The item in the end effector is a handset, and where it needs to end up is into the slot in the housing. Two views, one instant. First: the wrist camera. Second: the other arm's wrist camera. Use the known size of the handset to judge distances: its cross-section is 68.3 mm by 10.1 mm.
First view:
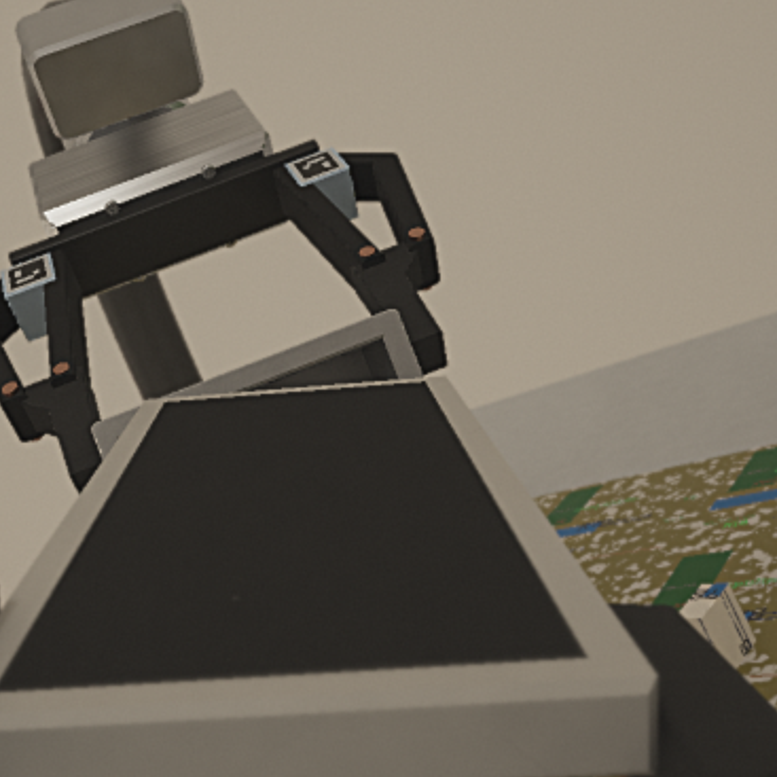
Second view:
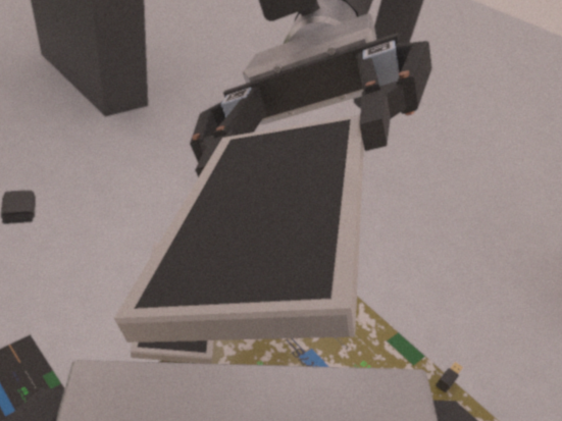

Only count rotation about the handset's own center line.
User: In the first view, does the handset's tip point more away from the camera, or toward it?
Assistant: Away

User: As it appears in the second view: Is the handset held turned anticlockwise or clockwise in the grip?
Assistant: Clockwise

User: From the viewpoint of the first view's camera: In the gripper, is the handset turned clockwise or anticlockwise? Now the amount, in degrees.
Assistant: Anticlockwise, 6 degrees
